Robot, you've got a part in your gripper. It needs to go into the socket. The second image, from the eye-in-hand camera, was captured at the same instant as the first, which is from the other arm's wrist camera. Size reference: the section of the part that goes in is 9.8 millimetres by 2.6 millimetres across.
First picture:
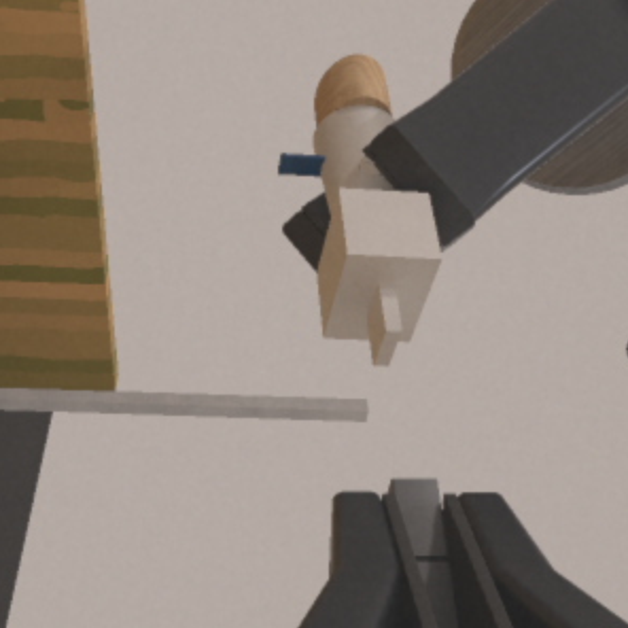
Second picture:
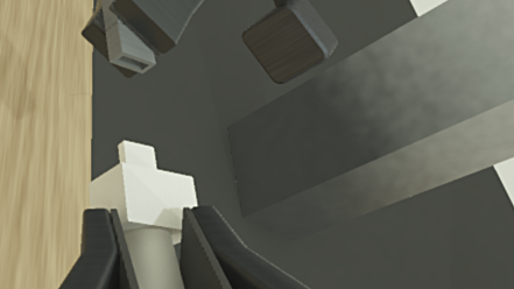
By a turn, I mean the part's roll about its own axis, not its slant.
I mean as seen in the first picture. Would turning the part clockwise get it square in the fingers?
yes

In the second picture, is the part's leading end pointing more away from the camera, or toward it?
away
